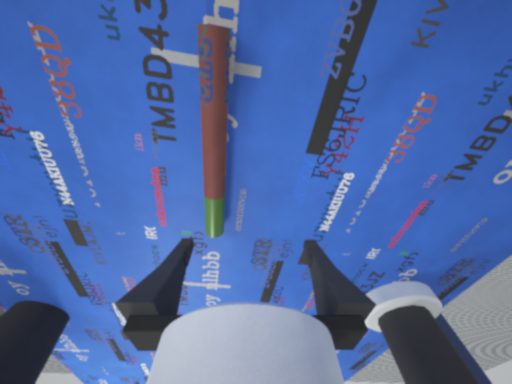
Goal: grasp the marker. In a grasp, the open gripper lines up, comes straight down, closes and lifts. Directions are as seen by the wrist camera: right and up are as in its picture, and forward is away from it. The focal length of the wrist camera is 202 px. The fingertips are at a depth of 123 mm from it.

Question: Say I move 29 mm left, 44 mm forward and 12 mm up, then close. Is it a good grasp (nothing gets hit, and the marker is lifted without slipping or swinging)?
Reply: Yes.
